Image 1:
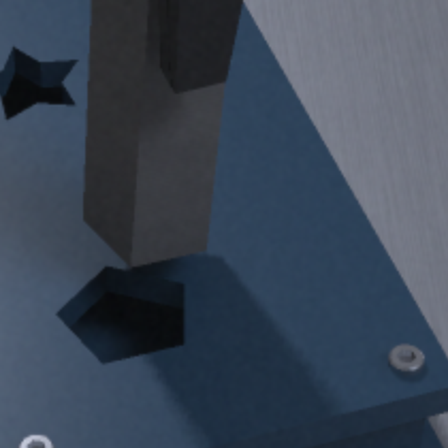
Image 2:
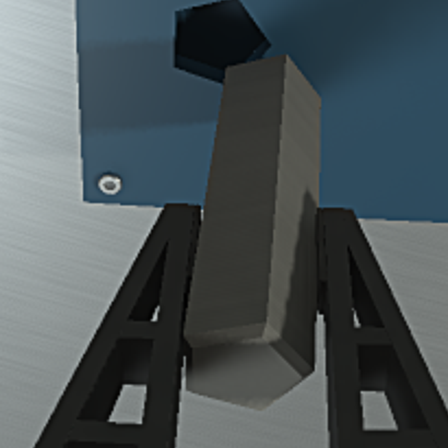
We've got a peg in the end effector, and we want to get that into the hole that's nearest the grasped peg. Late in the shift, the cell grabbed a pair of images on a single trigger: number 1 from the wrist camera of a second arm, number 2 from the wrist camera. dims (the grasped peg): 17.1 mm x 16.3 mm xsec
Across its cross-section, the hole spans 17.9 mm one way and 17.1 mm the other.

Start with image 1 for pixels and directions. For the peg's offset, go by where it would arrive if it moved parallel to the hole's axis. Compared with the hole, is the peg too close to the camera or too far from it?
Too far
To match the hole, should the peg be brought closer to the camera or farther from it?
Closer
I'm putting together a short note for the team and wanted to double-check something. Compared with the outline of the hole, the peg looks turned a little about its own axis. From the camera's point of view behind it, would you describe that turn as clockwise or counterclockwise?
Counterclockwise
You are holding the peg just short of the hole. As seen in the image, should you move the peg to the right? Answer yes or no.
No
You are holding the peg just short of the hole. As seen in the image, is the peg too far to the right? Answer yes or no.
Yes
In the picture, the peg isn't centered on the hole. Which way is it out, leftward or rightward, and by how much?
Rightward, 3.3 mm
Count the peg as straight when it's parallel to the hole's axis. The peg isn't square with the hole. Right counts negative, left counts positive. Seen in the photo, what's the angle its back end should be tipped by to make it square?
4°
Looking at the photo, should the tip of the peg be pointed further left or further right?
It should be pointed further right.
